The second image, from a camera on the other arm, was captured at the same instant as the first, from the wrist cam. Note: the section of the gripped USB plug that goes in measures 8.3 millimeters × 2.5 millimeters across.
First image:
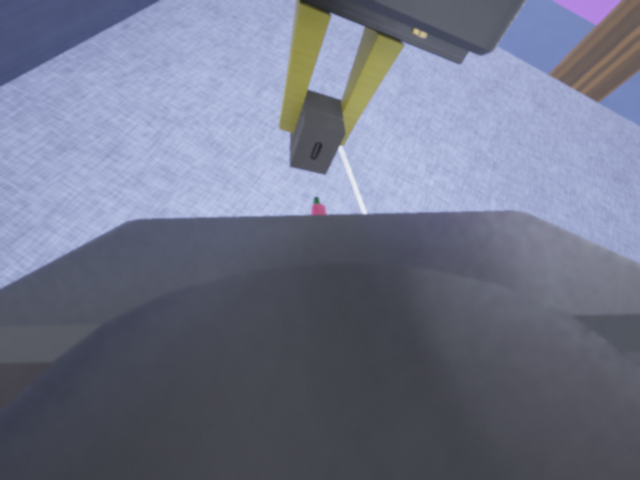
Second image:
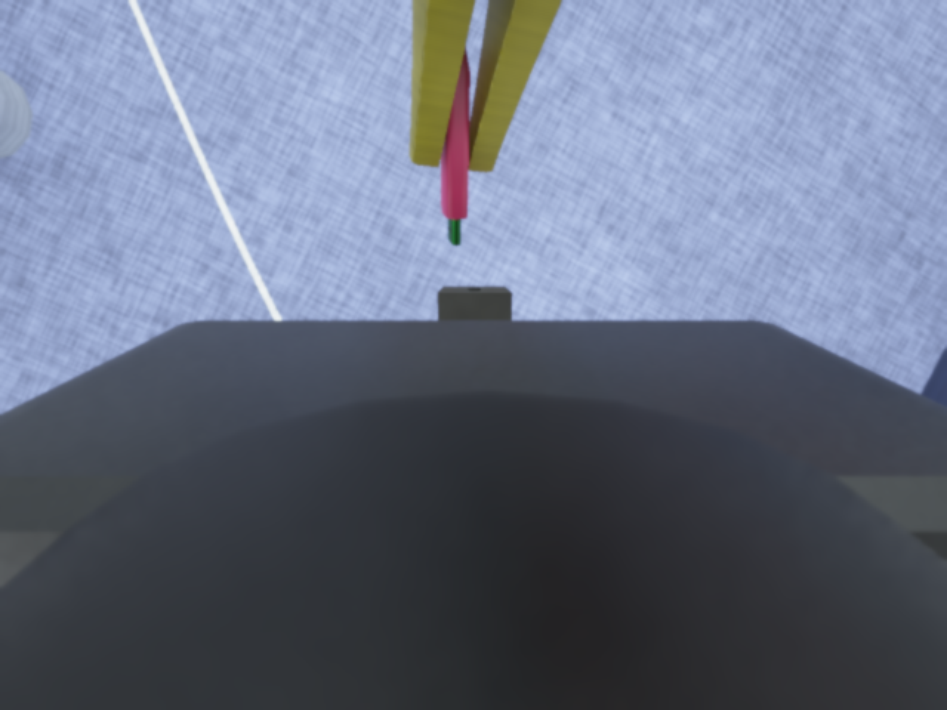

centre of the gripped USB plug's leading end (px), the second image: (454, 242)
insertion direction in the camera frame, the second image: [0.00, 0.97, 0.22]
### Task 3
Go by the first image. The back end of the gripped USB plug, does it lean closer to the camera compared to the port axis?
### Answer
yes
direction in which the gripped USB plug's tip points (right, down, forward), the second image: [-0.02, 0.88, 0.48]
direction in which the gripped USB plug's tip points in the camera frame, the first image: [-0.11, -0.66, 0.75]
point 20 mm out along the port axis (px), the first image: (318, 188)
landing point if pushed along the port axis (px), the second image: (454, 284)
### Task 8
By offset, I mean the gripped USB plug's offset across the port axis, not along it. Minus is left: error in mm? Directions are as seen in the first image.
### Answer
-1.3 mm
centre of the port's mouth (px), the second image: (474, 289)
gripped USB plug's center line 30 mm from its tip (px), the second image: (454, 115)
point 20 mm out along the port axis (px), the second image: (474, 200)
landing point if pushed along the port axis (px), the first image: (314, 184)
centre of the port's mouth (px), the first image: (316, 151)
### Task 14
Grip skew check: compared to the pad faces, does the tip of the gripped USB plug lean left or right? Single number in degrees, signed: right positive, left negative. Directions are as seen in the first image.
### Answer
-6
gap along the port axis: 1.13 cm
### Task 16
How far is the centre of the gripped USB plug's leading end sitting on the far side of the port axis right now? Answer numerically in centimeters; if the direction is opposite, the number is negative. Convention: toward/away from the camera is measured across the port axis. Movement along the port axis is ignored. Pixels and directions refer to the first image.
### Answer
1.85
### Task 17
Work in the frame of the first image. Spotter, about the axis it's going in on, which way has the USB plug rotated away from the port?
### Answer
Counterclockwise
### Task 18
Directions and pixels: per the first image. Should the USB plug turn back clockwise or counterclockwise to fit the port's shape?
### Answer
clockwise
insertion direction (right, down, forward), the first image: [-0.04, -0.83, 0.55]
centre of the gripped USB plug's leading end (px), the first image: (315, 204)
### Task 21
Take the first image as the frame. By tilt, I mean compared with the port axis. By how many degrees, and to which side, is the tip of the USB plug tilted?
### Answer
4° to the left
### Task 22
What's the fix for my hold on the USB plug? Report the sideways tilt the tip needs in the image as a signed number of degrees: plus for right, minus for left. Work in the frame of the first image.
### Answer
4°
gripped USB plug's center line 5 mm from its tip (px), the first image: (317, 211)
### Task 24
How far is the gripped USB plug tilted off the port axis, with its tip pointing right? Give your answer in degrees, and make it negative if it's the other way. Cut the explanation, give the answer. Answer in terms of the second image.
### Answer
-1
